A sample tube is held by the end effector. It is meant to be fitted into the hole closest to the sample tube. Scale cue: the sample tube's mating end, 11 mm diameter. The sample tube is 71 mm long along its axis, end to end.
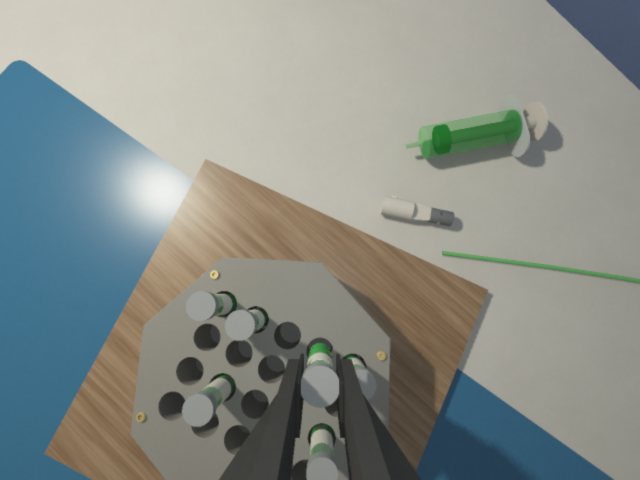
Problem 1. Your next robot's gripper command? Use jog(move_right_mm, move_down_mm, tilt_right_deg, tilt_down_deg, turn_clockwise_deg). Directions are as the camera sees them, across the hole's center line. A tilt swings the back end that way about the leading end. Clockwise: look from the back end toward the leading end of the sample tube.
jog(0.0, 0.0, 0, 0, 0)
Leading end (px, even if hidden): [320, 353]
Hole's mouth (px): [320, 351]
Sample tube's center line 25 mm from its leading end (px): [320, 361]
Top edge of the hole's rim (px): [320, 337]
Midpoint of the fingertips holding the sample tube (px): [319, 375]
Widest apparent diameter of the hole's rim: 28 px
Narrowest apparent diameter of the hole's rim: 27 px
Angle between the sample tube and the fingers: 9 deg
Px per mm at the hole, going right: 1.8
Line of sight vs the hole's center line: 8 deg
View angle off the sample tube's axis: 8 deg
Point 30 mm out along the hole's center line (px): [320, 361]
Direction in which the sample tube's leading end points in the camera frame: [0.00, 0.15, 0.99]
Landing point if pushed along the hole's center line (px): [320, 351]
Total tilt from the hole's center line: 0 deg
